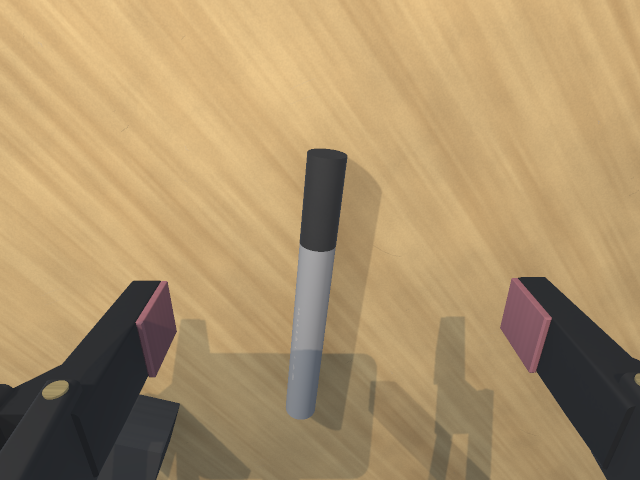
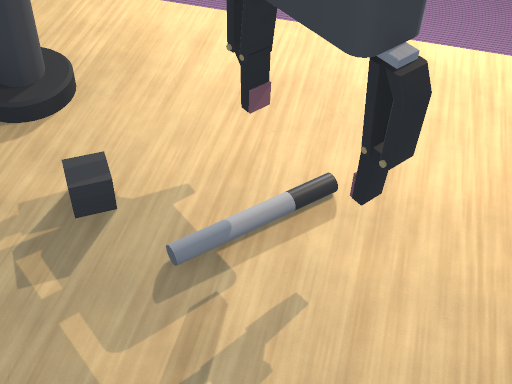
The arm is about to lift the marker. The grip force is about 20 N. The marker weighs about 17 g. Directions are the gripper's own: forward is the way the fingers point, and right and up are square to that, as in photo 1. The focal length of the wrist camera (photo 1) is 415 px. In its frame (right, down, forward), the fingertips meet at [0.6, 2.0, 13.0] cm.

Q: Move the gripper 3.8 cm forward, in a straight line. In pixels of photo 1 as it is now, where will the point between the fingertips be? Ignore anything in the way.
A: [334, 249]

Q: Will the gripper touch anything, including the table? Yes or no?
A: No
